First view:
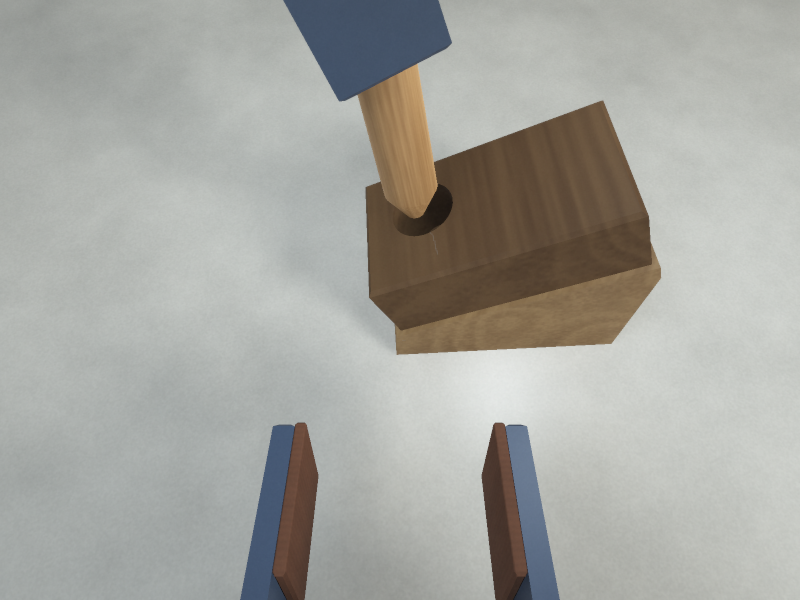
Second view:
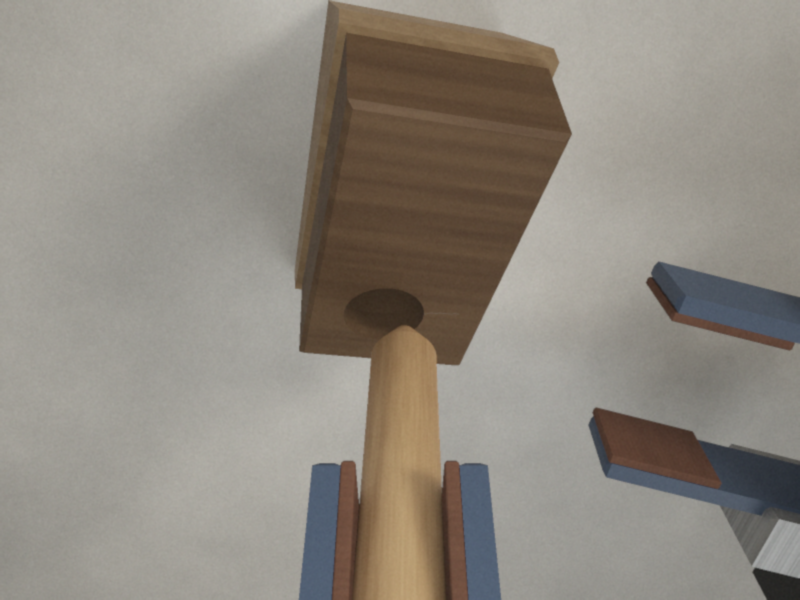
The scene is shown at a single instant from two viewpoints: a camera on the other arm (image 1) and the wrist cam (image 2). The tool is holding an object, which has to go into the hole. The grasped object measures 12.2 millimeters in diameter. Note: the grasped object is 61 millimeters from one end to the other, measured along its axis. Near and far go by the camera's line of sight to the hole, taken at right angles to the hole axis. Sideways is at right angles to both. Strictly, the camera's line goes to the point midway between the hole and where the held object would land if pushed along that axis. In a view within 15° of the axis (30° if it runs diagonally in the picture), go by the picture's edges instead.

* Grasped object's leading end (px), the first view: (415, 212)
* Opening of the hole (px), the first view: (422, 209)
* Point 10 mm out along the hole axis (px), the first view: (405, 183)
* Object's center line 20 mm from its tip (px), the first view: (400, 141)
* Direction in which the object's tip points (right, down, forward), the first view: [0.18, 0.61, 0.77]
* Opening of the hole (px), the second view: (383, 315)
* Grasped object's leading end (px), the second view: (404, 333)
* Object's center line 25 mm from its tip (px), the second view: (402, 424)
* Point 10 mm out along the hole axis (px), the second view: (386, 355)
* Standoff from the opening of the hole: 4 mm
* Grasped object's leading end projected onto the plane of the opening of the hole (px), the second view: (402, 318)
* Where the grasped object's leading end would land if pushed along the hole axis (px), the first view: (422, 221)

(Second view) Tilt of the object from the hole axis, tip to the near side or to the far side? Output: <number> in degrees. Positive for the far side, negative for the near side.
15

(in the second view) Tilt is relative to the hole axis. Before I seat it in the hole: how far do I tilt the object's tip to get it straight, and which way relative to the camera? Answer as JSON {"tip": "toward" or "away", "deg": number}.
{"tip": "toward", "deg": 15}

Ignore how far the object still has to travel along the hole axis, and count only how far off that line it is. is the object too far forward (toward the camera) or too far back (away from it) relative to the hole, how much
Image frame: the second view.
too far back, 1 mm

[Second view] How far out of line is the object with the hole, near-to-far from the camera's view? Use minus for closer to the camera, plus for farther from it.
+1 mm

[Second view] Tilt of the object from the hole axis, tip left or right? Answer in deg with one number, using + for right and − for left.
4

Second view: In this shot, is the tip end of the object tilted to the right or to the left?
It's tilted to the right.

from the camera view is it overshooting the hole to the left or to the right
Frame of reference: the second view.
to the right

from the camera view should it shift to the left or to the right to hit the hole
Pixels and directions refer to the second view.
to the left

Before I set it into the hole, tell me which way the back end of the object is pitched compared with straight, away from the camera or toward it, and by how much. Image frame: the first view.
Away from the camera by 2°

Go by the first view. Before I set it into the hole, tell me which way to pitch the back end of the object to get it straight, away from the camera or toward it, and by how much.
Toward the camera by 2°

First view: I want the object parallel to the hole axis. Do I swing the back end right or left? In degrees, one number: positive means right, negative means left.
-15

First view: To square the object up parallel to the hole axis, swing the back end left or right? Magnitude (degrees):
15° left
